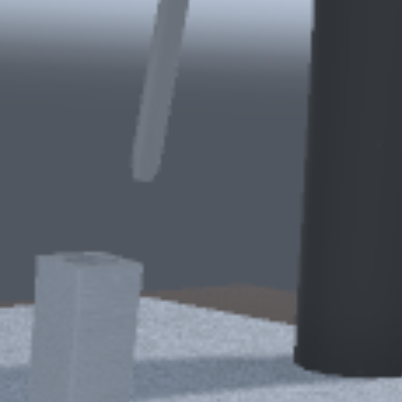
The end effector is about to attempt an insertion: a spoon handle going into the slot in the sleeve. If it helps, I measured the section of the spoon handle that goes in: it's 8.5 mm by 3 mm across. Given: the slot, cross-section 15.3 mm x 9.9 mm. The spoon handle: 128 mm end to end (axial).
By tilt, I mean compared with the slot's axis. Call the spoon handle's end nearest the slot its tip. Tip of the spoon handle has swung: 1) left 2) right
1
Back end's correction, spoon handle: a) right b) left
b
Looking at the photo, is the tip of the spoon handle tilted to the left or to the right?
To the left.
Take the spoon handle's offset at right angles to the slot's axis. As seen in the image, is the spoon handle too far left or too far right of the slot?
Too far right
